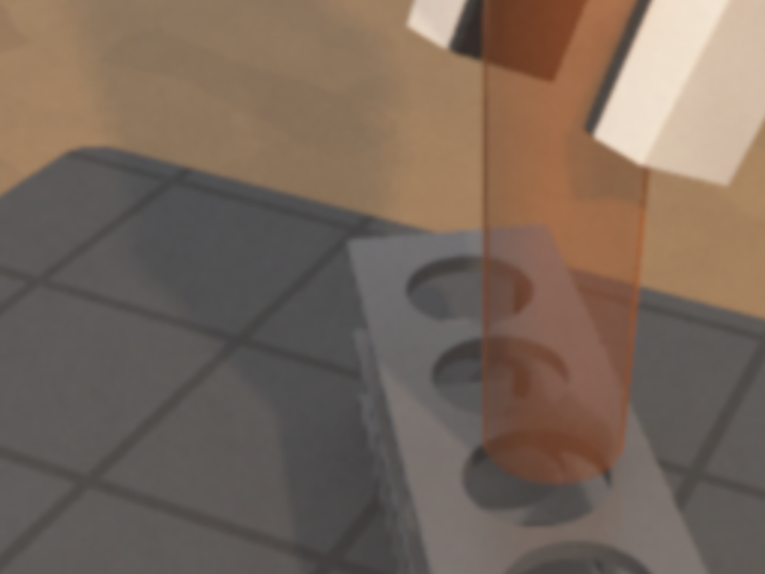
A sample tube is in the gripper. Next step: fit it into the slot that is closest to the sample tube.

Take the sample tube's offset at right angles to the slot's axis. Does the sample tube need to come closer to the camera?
Yes.
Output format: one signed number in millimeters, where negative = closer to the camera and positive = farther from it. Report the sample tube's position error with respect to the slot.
7.1
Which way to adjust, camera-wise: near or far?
Near.
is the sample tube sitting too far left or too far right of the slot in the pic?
too far right
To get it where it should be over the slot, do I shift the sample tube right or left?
left
